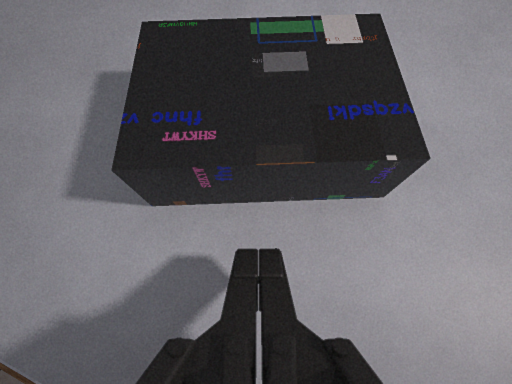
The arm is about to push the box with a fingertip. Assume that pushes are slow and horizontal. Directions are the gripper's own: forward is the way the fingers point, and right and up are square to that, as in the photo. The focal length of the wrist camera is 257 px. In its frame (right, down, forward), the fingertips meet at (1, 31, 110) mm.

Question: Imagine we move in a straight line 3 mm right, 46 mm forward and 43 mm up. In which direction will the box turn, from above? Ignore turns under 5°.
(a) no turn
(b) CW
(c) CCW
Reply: a

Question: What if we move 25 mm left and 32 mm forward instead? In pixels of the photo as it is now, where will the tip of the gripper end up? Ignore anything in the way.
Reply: (211, 226)

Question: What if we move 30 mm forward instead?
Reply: (258, 227)

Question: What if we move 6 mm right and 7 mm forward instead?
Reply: (271, 255)

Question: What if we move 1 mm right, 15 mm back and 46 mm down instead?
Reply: (260, 371)

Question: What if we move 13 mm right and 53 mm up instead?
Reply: (294, 142)

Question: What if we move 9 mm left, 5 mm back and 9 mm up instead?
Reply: (235, 256)

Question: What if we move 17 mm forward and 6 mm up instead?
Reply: (258, 232)
